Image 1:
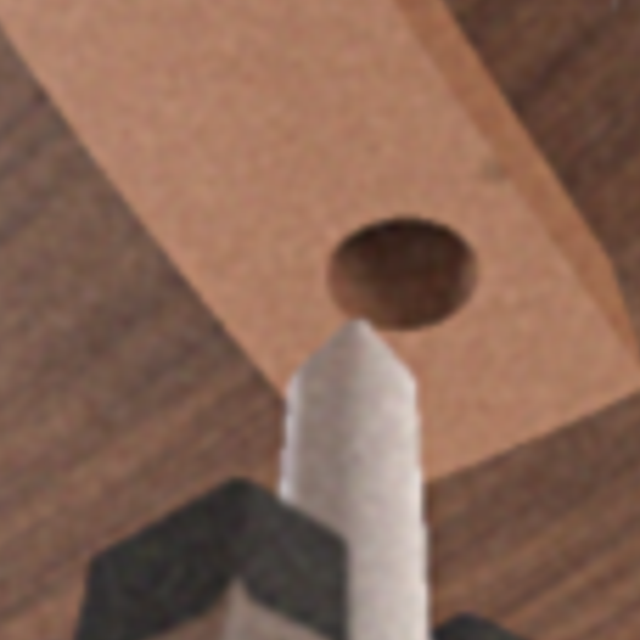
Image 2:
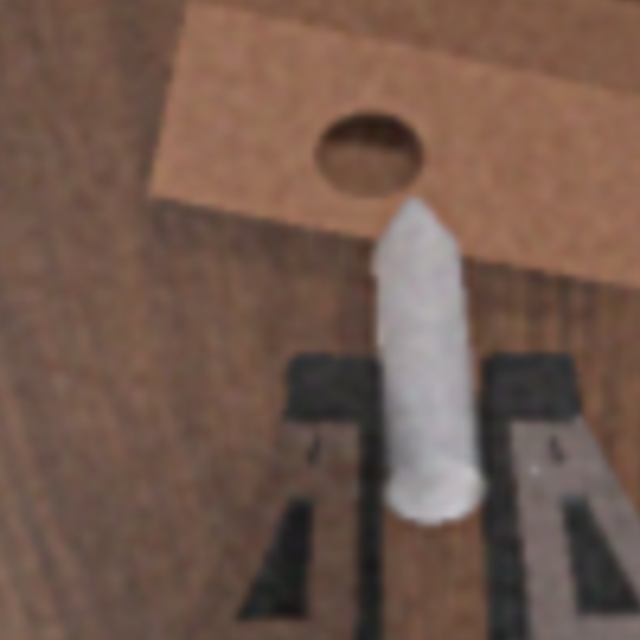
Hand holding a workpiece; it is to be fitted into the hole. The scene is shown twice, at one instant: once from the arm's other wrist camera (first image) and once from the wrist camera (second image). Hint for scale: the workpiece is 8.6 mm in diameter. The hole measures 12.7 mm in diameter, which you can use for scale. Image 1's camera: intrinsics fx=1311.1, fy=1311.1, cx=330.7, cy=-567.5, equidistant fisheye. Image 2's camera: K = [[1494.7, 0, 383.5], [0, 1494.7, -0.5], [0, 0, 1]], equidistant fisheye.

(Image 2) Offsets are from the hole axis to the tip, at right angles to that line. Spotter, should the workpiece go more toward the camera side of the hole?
No
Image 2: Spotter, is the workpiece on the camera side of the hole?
Yes
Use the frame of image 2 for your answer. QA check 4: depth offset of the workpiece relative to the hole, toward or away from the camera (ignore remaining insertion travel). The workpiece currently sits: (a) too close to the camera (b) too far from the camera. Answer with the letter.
a
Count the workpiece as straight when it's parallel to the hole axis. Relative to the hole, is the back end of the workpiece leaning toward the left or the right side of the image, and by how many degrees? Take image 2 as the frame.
Toward the right side, 2.0 degrees
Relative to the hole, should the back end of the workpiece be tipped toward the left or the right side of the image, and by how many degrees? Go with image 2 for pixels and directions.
Toward the left side, 2.0 degrees
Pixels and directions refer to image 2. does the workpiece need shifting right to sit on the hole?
no
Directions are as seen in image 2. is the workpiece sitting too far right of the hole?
yes
